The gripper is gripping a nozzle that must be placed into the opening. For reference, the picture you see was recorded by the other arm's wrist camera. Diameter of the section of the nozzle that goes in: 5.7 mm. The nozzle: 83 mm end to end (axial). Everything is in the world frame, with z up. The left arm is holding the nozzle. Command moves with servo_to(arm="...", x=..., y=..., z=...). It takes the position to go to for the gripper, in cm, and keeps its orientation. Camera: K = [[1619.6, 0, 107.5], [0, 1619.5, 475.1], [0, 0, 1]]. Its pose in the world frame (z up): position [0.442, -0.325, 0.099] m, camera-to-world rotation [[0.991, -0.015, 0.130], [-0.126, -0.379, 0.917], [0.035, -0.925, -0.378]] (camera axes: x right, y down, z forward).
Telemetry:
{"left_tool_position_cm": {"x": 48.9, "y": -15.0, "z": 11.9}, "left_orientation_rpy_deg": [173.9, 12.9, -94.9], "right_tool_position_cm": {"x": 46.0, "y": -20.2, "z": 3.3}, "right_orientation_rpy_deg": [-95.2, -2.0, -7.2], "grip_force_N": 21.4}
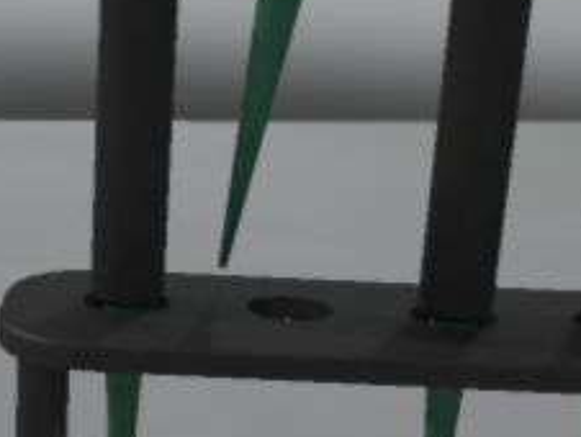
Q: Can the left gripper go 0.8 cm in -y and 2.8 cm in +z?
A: servo_to(arm="left", x=48.9, y=-15.8, z=14.7)
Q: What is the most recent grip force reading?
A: 21.4 N
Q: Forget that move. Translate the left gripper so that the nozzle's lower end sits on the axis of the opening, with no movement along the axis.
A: servo_to(arm="left", x=49.7, y=-15.3, z=11.9)
